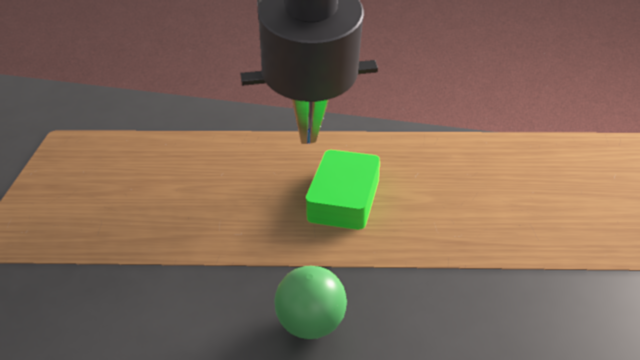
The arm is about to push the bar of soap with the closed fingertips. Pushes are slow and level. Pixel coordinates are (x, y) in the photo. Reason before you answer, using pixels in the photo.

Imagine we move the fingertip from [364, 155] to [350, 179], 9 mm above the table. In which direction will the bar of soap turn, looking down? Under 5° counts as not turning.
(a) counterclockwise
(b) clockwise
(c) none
Center of mass: [344, 187]
The line of the push goes through the center of mass.
That leaves almost no lever to turn it.
Answer: c
